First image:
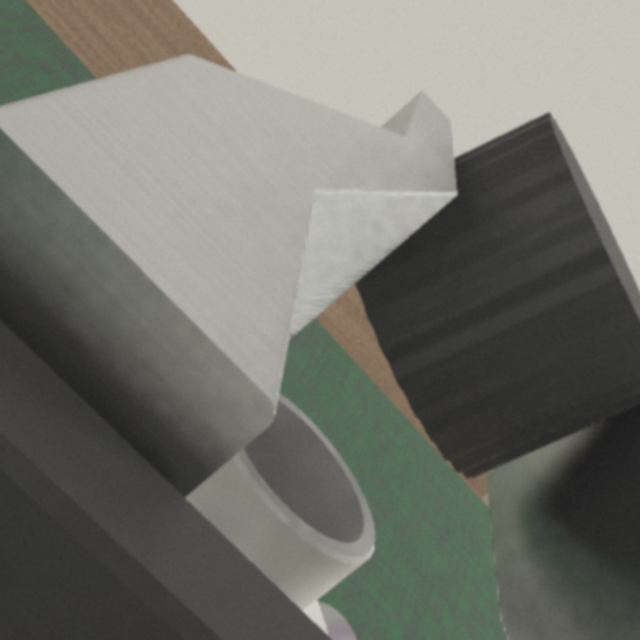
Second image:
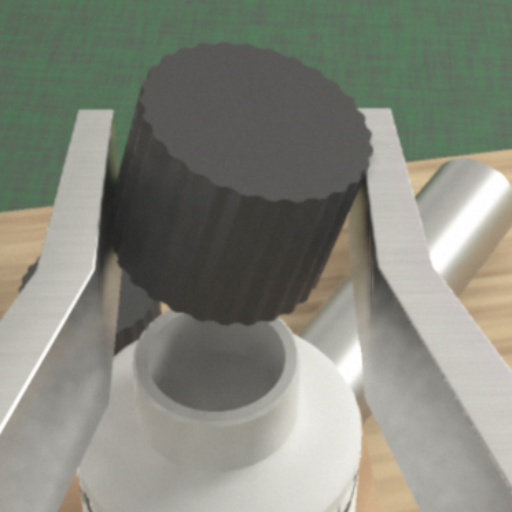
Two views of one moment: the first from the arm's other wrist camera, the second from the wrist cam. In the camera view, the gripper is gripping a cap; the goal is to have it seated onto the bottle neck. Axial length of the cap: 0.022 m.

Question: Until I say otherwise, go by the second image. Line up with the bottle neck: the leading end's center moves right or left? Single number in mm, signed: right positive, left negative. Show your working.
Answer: Leading end at (215, 240), bottle neck at (216, 356)
Gap along the axis ≈ 14.9 mm
Pushed straight on, it lands at (217, 315)
Its miss has a component of 1.9 px right
Scale that way ≈ 7.05 px/mm
Offset = 1.9 / 7.05 = 0.3 mm
=> -0.3
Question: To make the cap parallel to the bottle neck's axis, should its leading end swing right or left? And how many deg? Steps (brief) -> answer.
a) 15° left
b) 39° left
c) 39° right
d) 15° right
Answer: Leading end at (215, 240)
20 mm back along its center line: (254, 131)
If it were straight, that would be at (213, 126)
The difference has a component of 40.8 px right
At about 7.95 px/mm, that's 40.8 / 7.95 = 5.1 mm
Its tail end leans asin(5.1 / 20) = 15° that way, so its leading end points left
=> d
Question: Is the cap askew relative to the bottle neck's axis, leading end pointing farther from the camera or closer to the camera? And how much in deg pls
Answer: farther, 1°
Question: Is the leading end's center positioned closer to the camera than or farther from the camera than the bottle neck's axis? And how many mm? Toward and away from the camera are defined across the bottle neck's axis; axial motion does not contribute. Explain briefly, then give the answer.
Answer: The second image: leading end at (215, 240), bottle neck at (216, 356)
The first image: leading end at (412, 342), bottle neck at (298, 463)
Let g be the gap along the axis, d the offset away from the second image's camera, and s the offset to the right in the second image
s ≈ 0.3 mm
In the second image it looks 15.7 mm out along the axis: 0.65 g + 0.76 d = 15.7
In the first image it looks 16.7 mm out along the axis: 0.93 g + 0.34 d + 0.1 s = 16.7
Solving: g = 15.1 mm, d = 7.8 mm
=> farther, 7.8 mm
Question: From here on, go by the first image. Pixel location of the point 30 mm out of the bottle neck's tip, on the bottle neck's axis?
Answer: (528, 272)
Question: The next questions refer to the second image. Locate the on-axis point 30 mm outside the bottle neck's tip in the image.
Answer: (212, 197)
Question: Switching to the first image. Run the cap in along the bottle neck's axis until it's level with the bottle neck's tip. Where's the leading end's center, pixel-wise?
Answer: (306, 431)
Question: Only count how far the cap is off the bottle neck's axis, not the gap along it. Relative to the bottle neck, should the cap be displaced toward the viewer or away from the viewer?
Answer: Toward the viewer
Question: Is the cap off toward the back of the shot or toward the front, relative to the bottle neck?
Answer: Toward the back
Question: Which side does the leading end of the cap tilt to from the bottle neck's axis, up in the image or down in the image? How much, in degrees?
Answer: up, 15°
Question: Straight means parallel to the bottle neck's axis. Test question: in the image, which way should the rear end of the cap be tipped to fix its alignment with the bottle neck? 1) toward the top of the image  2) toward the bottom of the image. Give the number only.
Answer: 1
